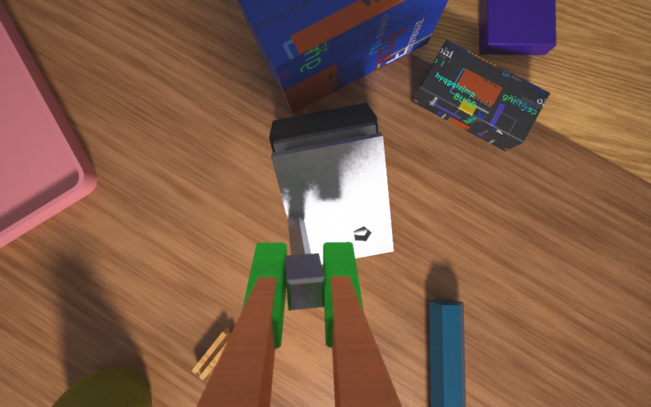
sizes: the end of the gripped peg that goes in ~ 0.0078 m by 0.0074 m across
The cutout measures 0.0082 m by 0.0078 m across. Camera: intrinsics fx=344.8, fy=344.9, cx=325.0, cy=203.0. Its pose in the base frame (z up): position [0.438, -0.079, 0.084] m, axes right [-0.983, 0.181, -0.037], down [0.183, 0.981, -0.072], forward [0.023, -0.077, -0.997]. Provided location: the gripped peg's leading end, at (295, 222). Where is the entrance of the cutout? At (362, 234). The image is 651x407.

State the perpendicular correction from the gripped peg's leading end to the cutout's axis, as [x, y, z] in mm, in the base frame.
[-28.0, 10.8, -7.3]
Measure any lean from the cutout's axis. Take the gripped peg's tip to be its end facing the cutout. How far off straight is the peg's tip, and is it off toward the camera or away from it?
5°, away from the camera
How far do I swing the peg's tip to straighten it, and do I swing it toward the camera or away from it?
5°, toward the camera
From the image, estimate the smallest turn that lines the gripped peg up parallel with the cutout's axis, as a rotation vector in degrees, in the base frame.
[-5, 4, -3]
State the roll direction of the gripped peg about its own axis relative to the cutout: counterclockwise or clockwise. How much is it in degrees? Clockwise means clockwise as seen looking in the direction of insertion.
clockwise, 10 degrees
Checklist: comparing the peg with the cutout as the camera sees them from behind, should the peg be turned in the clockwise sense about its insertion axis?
No
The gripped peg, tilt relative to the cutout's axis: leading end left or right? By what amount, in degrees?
left, 5 degrees
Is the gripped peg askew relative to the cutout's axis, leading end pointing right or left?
left
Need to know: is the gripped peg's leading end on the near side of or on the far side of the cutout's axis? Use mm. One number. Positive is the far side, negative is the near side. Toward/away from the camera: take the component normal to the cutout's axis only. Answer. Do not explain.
-11.8
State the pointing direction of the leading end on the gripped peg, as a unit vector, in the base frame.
[0.09, -0.49, -0.87]
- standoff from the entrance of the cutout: 0.6 mm
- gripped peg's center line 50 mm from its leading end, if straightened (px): (294, 309)
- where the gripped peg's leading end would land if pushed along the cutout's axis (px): (295, 221)
